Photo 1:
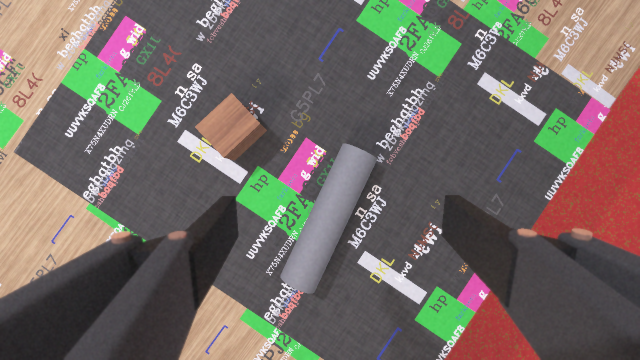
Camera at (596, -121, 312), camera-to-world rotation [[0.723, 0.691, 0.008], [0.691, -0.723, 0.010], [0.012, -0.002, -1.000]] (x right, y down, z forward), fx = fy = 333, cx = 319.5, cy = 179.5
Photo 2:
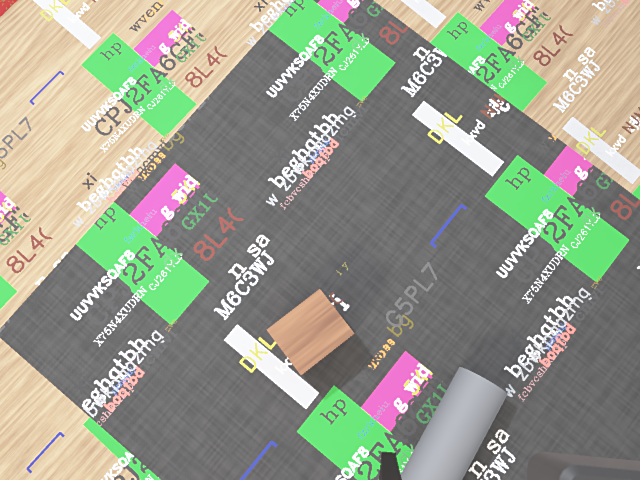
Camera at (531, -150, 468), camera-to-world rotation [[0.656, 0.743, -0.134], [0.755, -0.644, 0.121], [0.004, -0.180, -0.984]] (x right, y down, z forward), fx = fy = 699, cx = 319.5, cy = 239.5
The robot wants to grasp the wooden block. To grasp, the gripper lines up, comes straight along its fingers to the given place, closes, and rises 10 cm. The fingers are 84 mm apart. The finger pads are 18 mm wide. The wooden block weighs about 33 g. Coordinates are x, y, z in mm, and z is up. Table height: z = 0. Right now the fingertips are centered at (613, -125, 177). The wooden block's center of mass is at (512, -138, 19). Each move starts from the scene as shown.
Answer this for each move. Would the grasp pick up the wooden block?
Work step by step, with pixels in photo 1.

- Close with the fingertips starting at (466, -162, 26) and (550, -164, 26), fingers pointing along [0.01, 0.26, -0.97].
Open fingertips: (173, 110) and (242, 179)
Their height above the table: 26 mm
Way in: clear.
The fingers overlap it by 11 mm from their tips.
Width at the pads: 34 mm
Once gripped, the pads press on it head-on.
Weight: about 33 g
Center of mass: (233, 128)
The pads can hold that.
Answer: Yes.

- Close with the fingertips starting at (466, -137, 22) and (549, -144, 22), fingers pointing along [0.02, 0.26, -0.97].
Open fingertips: (194, 90) and (259, 163)
Their height above the table: 22 mm
Way in: clear.
The fingers overlap it by 20 mm from their tips.
Width at the pads: 34 mm
Once gripped, the pads press on it head-on.
Weight: about 33 g
Center of mass: (233, 128)
The pads can hold that.
Answer: Yes.

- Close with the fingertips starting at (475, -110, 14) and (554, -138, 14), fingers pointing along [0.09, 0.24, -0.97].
Open fingertips: (227, 77) and (268, 162)
Their height above the table: 14 mm
Way in: clear.
The fingers overlap it by 28 mm from their tips.
Width at the pads: 40 mm
Once gripped, the pads press on it head-on.
Weight: about 33 g
Center of mass: (233, 128)
The pads can hold that.
Answer: Yes.

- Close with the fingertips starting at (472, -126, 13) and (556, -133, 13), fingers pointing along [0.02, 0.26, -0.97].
Open fingertips: (211, 89) and (274, 159)
Their height above the table: 13 mm
Way in: clear.
The fingers overlap it by 29 mm from their tips.
Width at the pads: 34 mm
Once gripped, the pads press on it head-on.
Weight: about 33 g
Center of mass: (233, 128)
The pads can hold that.
Answer: Yes.

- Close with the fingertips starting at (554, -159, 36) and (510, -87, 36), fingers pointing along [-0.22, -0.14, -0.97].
Open fingertips: (248, 178) and (268, 79)
Their height above the table: 36 mm
Way in: clear.
The fingers overlap it by 3 mm from their tips.
They only catch its edge, so the first finger pushes it aside.
Answer: No.

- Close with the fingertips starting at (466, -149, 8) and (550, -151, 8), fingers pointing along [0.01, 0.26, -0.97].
Open fingertips: (191, 104) and (256, 169)
Their height above the table: 8 mm
Way in: clear.
The fingers overlap it by 32 mm from their tips.
Width at the pads: 34 mm
Once gripped, the pads press on it head-on.
Weight: about 33 g
Center of mass: (233, 128)
The pads can hold that.
Answer: Yes.

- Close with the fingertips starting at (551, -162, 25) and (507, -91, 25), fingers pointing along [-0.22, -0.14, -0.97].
Open fingertips: (245, 179) and (265, 84)
Their height above the table: 25 mm
Way in: clear.
The fingers overlap it by 15 mm from their tips.
They meet a corner or a slope.
That's too steep for friction to hold.
Answer: No.

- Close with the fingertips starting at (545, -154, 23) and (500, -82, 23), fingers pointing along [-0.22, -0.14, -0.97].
Open fingertips: (247, 166) and (267, 72)
Their height above the table: 23 mm
Way in: clear.
The fingers overlap it by 17 mm from their tips.
They meet a corner or a slope.
That's too steep for friction to hold.
Answer: No.
